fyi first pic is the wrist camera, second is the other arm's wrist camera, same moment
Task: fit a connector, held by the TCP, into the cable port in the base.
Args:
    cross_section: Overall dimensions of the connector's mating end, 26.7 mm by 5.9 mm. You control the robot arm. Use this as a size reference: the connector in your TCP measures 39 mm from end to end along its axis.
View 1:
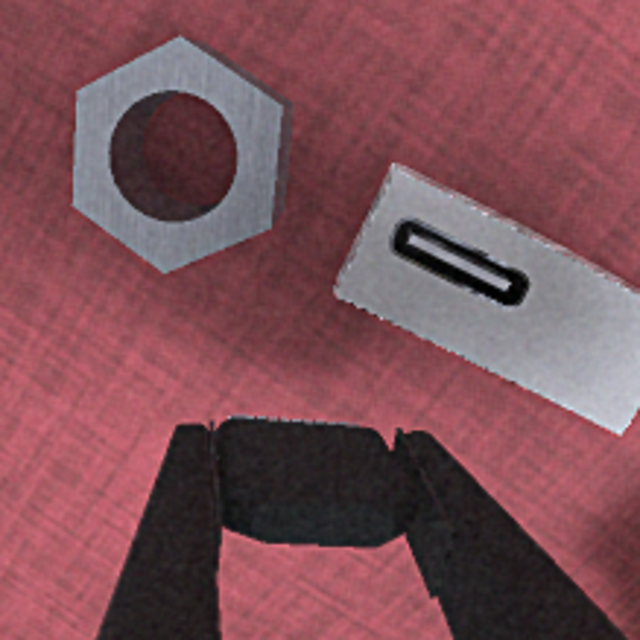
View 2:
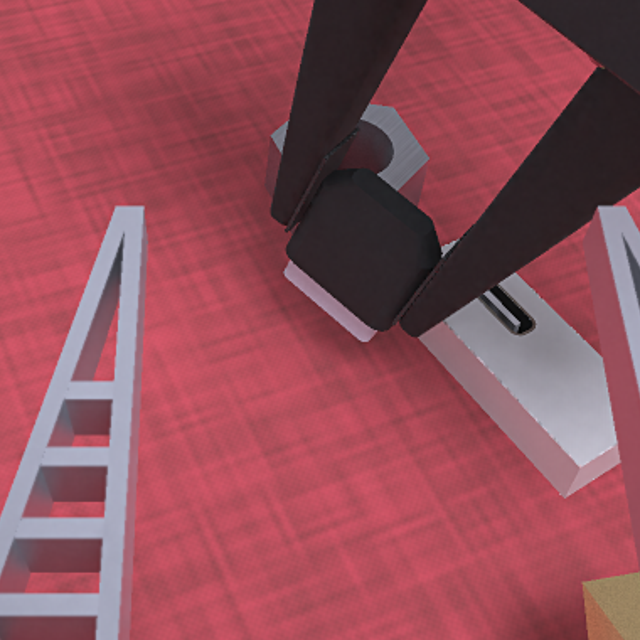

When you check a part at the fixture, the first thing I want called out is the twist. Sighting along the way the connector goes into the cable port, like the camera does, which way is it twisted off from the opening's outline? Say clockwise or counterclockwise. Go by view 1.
counterclockwise
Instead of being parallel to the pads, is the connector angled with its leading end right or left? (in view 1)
right
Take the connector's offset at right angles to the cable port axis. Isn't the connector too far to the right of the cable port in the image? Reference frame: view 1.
No
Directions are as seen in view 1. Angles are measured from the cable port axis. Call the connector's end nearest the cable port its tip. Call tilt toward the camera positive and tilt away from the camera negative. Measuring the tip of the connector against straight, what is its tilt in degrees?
-5.8°
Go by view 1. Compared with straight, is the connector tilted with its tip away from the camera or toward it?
It's tilted with its tip away from the camera.
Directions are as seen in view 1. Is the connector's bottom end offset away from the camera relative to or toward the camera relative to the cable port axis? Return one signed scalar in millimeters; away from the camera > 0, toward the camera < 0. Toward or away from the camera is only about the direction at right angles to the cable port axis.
31.7
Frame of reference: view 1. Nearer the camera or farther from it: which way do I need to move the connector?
Nearer the camera.
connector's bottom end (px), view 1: [294, 432]
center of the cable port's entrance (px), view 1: [460, 264]
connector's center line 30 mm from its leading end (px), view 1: [315, 499]
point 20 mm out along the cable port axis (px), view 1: [473, 293]
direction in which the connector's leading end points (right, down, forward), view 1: [0.01, -0.17, 0.99]
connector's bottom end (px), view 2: [328, 303]
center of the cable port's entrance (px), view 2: [490, 293]
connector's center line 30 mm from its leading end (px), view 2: [377, 226]
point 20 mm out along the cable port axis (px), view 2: [508, 241]
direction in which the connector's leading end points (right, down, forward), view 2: [-0.31, 0.64, 0.71]
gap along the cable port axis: 7.8 mm
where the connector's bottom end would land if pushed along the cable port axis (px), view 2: [324, 322]
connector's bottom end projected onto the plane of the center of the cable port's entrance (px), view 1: [298, 415]
